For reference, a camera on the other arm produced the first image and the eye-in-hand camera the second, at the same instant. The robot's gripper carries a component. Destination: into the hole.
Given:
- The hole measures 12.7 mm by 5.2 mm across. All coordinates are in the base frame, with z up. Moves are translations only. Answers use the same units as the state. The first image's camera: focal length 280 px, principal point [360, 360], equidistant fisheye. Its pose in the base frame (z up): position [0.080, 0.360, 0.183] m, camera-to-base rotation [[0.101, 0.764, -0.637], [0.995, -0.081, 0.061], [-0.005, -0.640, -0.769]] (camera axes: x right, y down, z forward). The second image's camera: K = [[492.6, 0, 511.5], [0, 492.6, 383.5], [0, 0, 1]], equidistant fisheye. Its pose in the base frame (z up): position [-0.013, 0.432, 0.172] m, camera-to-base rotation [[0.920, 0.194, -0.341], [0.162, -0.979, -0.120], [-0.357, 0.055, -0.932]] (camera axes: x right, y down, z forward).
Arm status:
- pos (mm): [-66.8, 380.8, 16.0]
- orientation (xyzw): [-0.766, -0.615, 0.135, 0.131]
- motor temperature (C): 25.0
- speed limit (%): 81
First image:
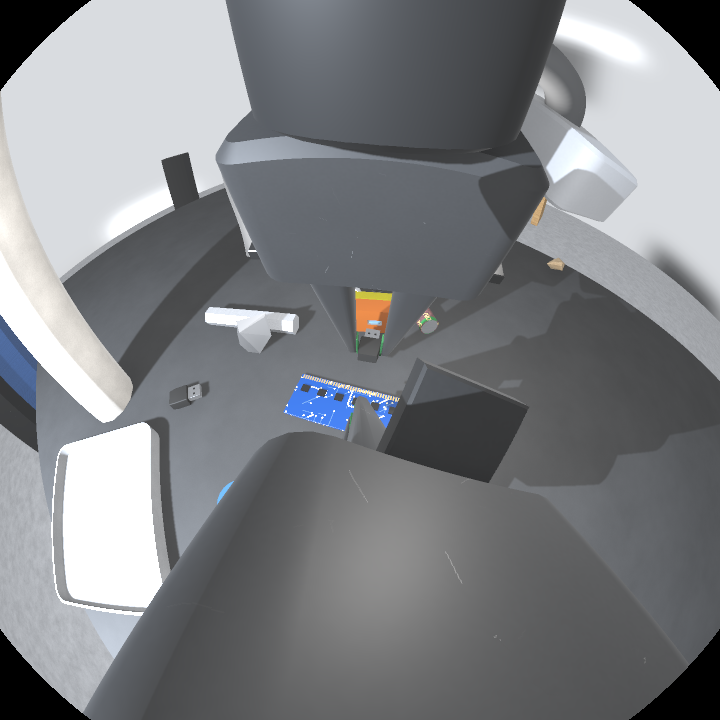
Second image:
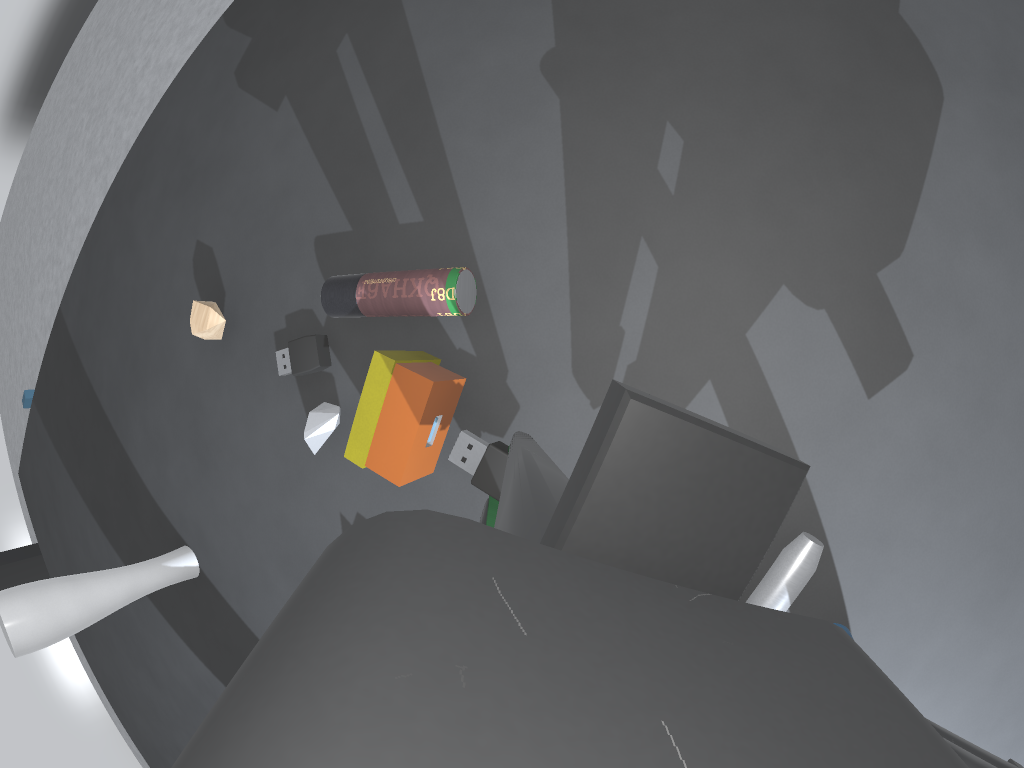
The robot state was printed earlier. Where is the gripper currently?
[-66.8, 380.8, 16.0]
